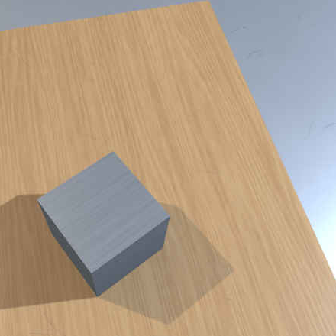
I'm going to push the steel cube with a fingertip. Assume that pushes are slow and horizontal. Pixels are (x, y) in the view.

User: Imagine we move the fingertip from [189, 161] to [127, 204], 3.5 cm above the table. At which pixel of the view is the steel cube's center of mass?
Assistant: [105, 225]

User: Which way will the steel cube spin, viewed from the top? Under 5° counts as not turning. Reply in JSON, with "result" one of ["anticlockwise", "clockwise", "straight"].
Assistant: {"result": "straight"}
